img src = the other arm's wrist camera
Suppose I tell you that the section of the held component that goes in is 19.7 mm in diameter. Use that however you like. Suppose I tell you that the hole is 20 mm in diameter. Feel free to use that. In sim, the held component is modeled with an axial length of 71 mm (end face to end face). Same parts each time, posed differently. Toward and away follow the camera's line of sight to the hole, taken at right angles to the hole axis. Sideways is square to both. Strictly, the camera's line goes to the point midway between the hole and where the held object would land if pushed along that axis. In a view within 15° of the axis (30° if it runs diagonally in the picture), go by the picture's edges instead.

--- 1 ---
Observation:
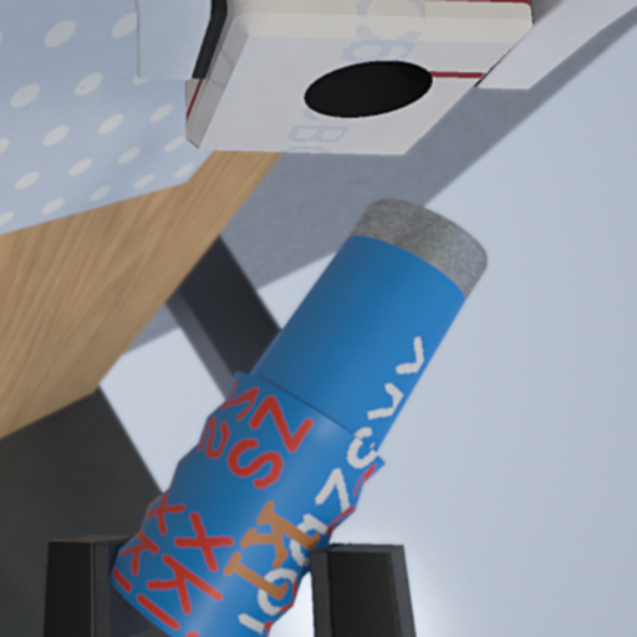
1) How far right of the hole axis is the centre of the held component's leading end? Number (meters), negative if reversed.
0.0077

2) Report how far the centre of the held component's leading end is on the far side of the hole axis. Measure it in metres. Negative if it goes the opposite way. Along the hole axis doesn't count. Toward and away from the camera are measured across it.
-0.0020
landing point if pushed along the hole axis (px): (417, 77)

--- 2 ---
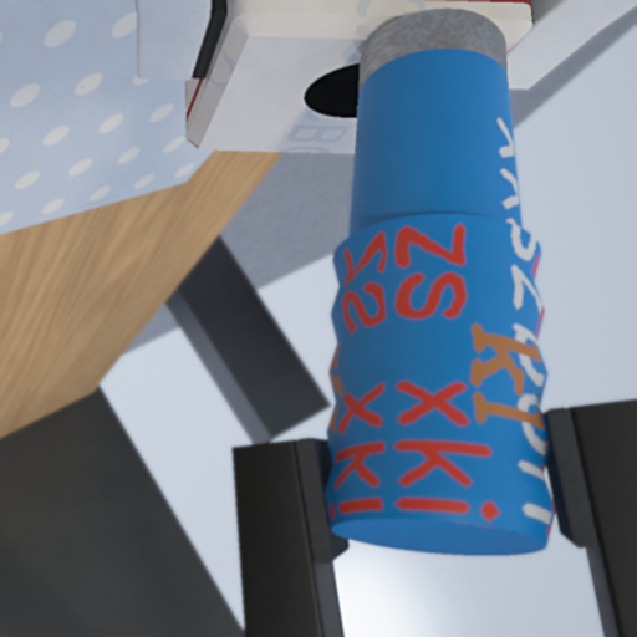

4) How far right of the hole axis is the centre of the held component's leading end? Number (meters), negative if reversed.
0.0095

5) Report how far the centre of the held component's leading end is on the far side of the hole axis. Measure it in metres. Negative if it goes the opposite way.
-0.0129
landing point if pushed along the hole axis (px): (430, 41)

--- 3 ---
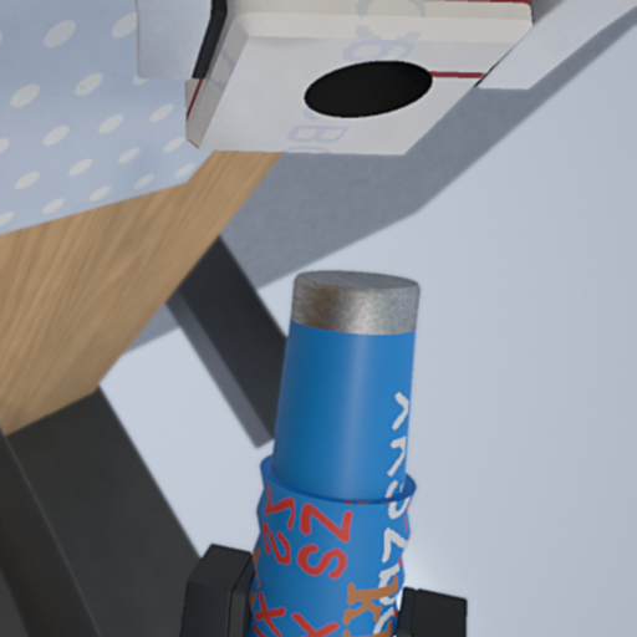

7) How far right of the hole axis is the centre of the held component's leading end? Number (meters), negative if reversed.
-0.0031

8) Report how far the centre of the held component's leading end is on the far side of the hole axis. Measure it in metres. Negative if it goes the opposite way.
0.0037
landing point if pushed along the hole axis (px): (347, 103)

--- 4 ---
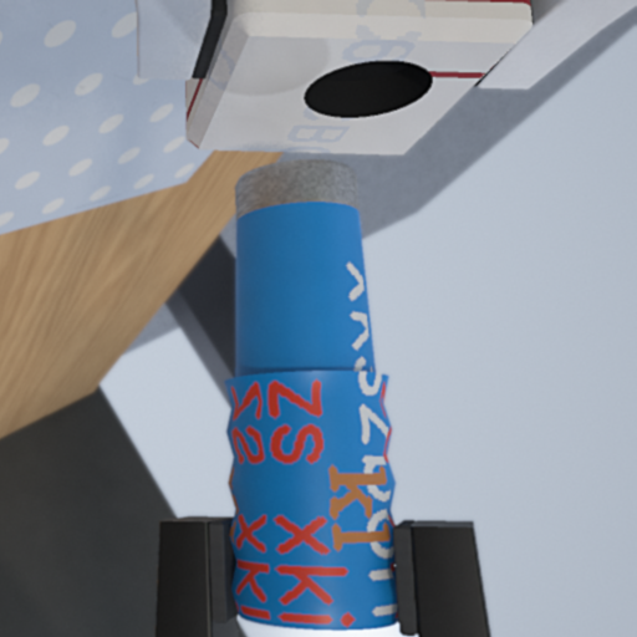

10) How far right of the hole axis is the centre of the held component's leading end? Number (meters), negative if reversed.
-0.0120

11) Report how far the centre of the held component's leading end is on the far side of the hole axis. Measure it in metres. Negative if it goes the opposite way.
0.0014
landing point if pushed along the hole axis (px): (291, 104)

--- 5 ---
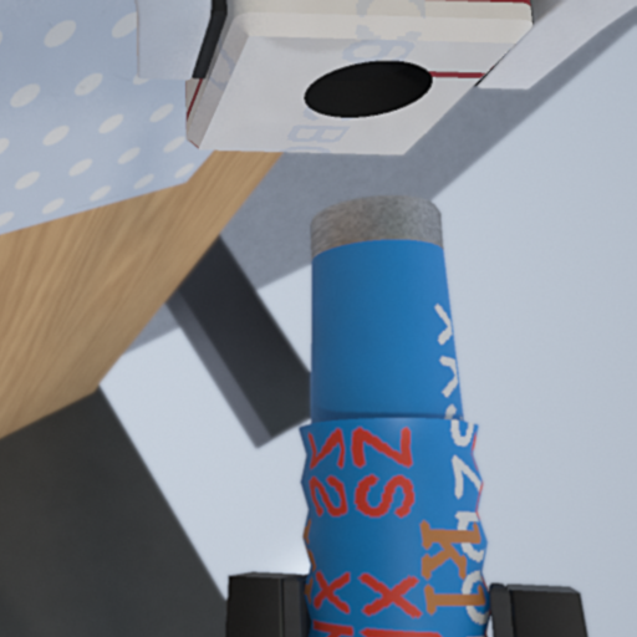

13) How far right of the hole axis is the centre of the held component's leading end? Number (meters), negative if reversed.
0.0000

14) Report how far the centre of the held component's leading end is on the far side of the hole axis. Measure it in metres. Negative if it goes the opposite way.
0.0000
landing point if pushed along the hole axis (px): (366, 91)

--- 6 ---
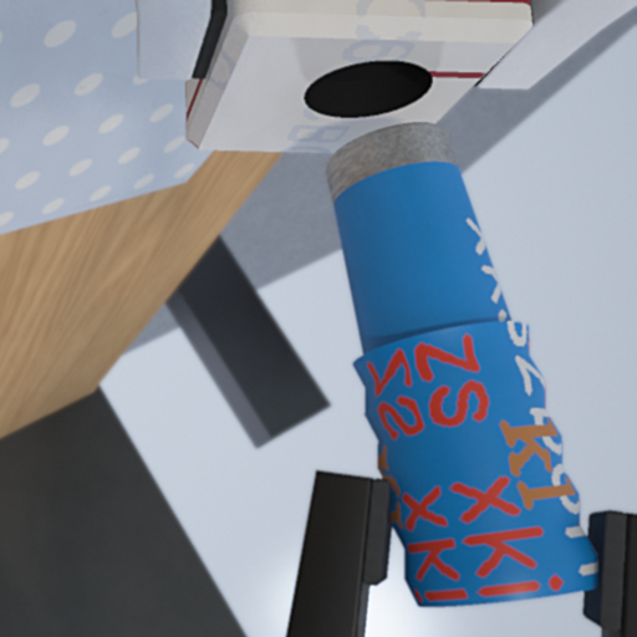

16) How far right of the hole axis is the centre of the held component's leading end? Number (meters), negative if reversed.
0.0022

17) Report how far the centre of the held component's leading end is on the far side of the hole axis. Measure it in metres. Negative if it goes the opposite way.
0.0031
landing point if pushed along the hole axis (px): (381, 97)

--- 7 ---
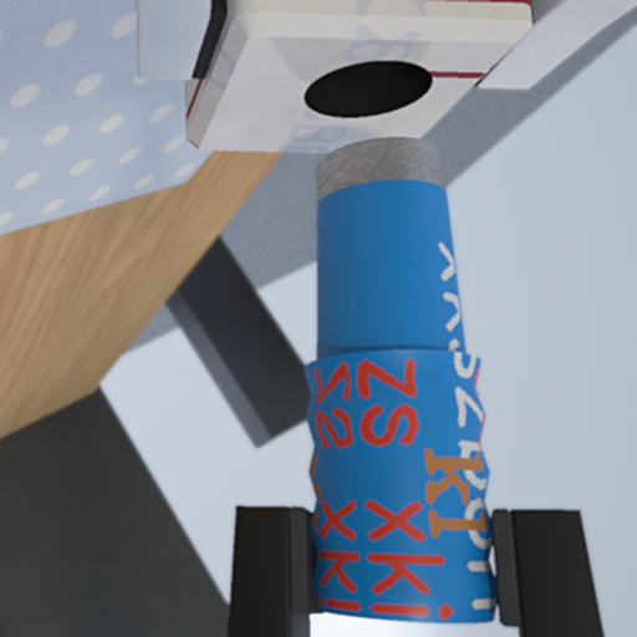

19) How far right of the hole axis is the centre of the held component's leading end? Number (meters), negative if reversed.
0.0011

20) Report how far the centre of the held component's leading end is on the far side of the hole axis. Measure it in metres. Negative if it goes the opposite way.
0.0016
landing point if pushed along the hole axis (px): (374, 94)

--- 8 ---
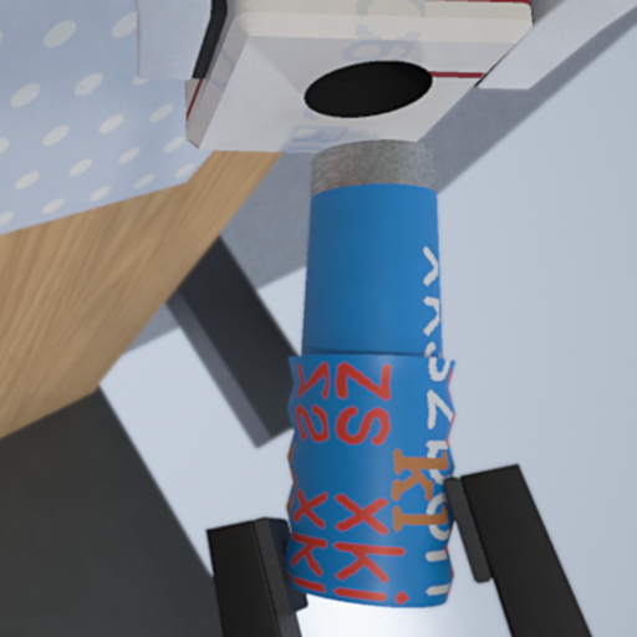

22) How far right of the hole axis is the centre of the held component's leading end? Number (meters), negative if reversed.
0.0004

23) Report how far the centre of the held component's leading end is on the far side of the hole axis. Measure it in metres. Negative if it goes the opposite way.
0.0036
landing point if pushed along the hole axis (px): (369, 100)
